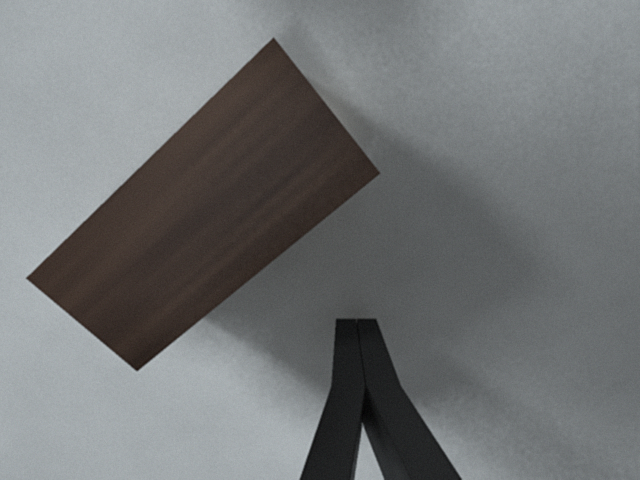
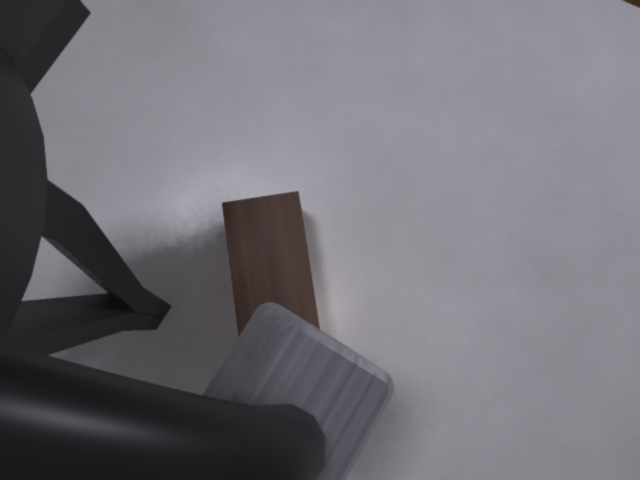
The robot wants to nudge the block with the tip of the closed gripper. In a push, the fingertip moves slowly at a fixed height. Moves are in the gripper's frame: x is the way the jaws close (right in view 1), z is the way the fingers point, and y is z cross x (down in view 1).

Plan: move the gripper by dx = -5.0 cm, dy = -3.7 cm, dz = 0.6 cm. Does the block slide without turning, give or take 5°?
No

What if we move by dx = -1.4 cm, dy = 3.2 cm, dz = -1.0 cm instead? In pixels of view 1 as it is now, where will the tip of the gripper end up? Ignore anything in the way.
(305, 452)
